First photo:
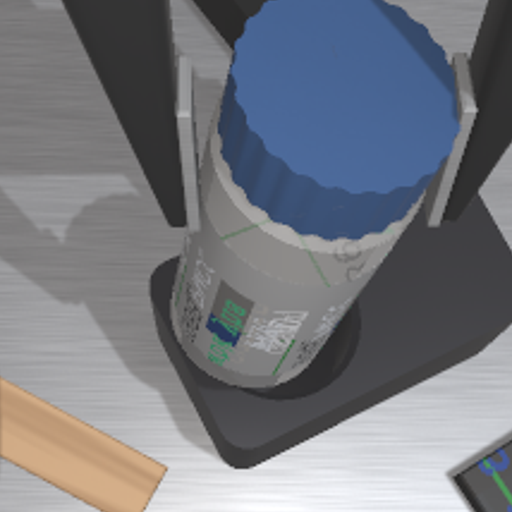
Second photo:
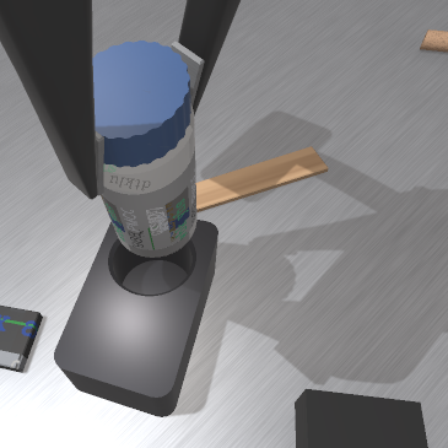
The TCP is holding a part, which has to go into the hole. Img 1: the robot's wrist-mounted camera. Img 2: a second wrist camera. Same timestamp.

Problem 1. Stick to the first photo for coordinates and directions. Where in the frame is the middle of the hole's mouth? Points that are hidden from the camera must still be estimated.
[279, 320]

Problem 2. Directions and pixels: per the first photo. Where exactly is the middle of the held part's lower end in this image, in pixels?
[247, 317]

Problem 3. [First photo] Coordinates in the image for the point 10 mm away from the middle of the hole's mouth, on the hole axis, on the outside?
[283, 305]

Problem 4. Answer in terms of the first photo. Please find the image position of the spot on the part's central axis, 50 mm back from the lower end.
[304, 188]

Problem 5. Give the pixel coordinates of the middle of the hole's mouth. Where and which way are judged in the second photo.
[151, 257]

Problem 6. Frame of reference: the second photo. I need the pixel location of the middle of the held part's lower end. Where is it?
[155, 222]

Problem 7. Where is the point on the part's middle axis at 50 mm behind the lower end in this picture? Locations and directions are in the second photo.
[139, 146]

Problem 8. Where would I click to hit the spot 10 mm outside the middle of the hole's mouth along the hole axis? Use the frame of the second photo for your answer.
[149, 244]

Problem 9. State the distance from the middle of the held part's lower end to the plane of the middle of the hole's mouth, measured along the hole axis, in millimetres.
13.3 mm

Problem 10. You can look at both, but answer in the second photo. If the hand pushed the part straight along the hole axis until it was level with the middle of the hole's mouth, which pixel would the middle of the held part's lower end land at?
[157, 240]

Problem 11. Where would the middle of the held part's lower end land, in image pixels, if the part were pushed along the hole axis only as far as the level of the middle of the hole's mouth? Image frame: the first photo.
[244, 336]

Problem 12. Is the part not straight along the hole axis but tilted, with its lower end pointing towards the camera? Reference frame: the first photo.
yes

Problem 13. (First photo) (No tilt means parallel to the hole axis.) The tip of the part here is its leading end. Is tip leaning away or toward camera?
toward

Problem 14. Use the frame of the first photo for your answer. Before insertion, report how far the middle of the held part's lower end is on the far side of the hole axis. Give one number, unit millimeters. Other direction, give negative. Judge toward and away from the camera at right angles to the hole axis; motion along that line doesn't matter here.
-5.8

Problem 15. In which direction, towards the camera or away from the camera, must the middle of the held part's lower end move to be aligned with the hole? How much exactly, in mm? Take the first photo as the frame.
away, 5.8 mm

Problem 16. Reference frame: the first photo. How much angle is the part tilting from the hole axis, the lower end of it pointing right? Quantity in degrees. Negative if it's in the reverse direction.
-7
